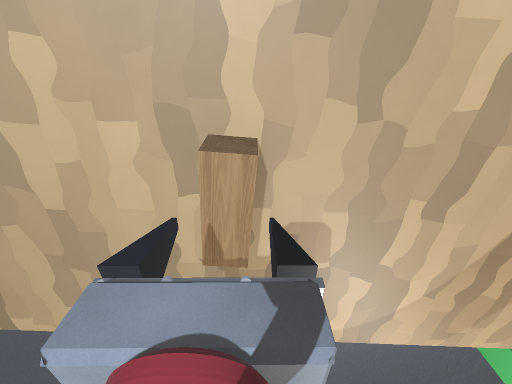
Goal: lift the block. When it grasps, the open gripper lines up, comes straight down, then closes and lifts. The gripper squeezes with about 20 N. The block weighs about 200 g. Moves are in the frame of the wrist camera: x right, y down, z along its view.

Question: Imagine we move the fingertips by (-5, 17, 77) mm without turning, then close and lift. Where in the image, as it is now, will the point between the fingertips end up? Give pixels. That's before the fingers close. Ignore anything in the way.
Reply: (229, 229)

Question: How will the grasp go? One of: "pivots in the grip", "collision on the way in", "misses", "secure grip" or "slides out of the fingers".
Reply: secure grip

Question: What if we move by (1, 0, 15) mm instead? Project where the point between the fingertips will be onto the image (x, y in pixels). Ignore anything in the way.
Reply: (227, 220)

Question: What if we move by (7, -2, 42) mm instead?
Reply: (238, 213)

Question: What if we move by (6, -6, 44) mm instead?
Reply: (237, 208)

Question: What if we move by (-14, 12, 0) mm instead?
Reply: (203, 240)

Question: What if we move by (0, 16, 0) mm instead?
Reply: (223, 246)

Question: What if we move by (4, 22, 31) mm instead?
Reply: (233, 244)

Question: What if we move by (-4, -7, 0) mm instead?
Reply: (218, 212)

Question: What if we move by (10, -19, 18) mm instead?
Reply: (240, 194)
